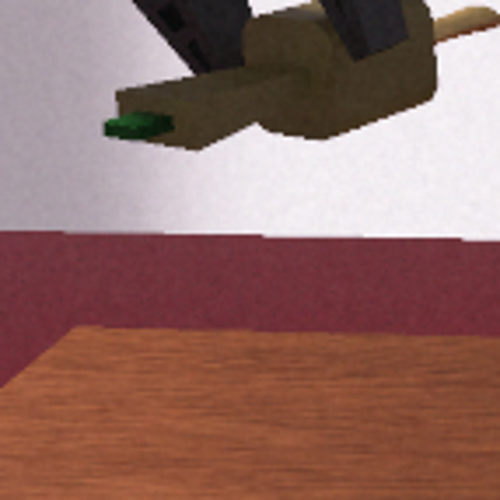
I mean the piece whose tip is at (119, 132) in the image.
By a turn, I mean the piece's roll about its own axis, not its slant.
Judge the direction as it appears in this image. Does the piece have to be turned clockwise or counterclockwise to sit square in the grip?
counterclockwise
